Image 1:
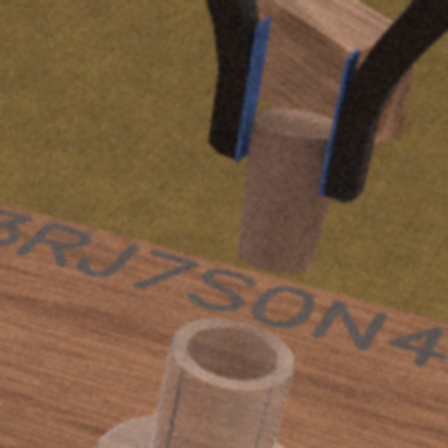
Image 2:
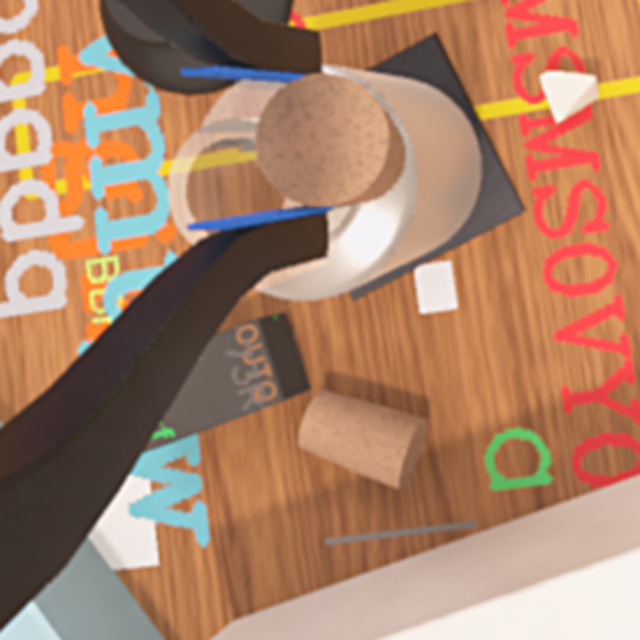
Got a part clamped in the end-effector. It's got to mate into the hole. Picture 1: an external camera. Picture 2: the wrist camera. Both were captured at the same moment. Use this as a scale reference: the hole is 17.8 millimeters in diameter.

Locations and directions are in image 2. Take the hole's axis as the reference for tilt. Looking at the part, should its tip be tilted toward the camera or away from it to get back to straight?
toward

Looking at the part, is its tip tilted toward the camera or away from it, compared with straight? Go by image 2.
away

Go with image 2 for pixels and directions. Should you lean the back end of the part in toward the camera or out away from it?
away

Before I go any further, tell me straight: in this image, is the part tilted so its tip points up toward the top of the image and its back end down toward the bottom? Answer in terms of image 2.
No

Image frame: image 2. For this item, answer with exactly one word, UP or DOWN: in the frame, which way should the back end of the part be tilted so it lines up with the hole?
DOWN

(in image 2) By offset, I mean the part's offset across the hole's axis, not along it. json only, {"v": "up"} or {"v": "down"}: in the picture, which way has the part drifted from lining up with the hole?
{"v": "up"}

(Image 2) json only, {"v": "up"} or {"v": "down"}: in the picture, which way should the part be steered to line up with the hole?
{"v": "down"}

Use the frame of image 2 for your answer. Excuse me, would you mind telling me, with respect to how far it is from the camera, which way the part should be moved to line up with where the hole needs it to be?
Farther from the camera

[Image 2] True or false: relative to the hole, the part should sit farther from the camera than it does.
True

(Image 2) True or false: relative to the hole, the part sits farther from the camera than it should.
False
